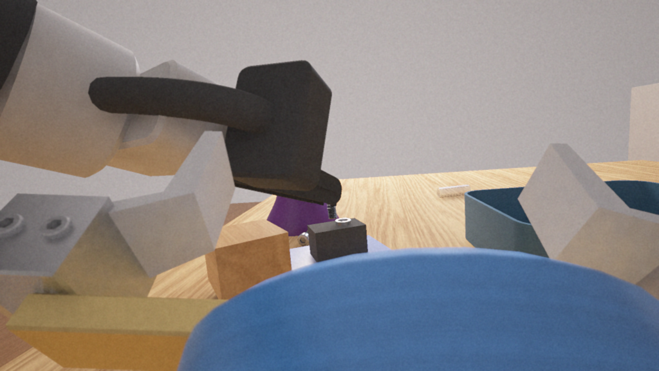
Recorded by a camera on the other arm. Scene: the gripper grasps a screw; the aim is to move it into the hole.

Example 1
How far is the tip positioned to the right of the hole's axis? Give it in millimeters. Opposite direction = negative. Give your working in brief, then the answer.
Tip at (333, 218), hole at (343, 220)
Gap along the axis ≈ 3.2 mm
Pushed straight in, it lands at (333, 221)
Its miss has a component of 9.8 px to the left
Scale that way ≈ 1.13 px/mm
Offset = 9.8 / 1.13 = 8.7 mm
=> -8.7
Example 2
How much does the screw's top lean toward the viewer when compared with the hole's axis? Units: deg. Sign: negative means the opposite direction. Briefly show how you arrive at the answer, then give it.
If it were straight, the screw would be seen about 76° from end-on
It's seen about 76° from end-on
Its top leans 76 - 76 = 0°
=> 0
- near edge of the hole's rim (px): (343, 221)
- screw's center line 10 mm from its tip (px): (331, 207)
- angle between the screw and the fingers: 65°
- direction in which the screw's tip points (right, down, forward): [0.13, 0.98, 0.15]
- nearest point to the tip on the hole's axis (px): (342, 216)
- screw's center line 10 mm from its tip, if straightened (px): (332, 206)
